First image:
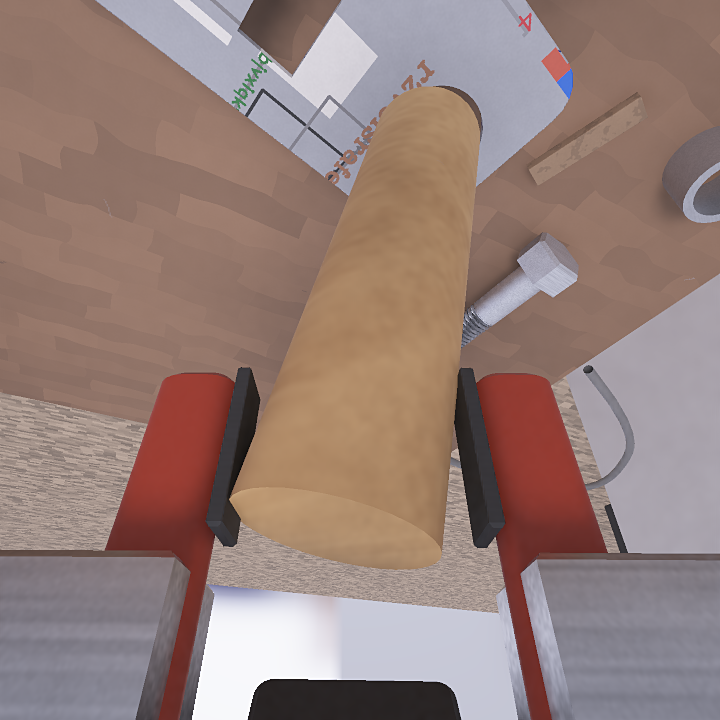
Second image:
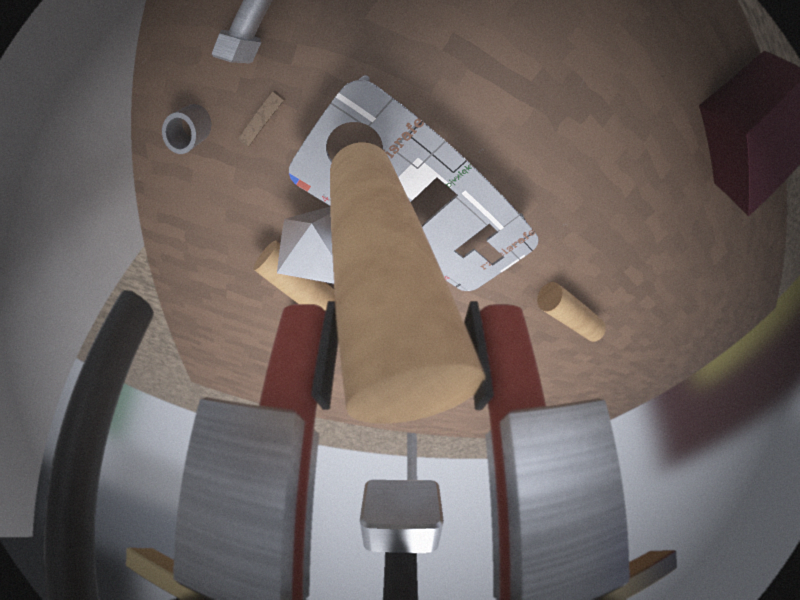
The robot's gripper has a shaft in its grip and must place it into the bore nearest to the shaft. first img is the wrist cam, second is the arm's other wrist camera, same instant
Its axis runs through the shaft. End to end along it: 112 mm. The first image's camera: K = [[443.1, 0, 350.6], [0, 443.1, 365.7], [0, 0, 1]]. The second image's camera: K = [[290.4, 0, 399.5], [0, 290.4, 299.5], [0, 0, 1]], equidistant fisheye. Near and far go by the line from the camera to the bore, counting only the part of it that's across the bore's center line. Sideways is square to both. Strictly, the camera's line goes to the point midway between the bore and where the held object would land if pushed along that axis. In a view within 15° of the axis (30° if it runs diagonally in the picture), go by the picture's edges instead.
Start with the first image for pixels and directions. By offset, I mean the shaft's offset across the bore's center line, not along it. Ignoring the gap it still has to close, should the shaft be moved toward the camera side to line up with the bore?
No

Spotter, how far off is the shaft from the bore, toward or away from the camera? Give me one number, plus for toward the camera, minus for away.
+7.5 mm

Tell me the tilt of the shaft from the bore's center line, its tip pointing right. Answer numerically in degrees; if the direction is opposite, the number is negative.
+11.4

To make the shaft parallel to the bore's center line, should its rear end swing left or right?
Right

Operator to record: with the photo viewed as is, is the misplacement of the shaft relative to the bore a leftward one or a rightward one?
Leftward

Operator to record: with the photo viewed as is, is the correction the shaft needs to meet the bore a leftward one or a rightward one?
Rightward
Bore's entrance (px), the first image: (434, 137)
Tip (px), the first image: (426, 143)
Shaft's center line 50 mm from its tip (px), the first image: (399, 253)
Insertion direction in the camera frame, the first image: [0.01, -0.80, 0.61]
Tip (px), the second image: (360, 171)
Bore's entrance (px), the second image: (354, 148)
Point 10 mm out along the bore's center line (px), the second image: (351, 155)
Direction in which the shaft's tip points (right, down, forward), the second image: [-0.20, -0.74, 0.64]
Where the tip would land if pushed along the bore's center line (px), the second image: (364, 158)
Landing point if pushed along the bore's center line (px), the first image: (420, 117)
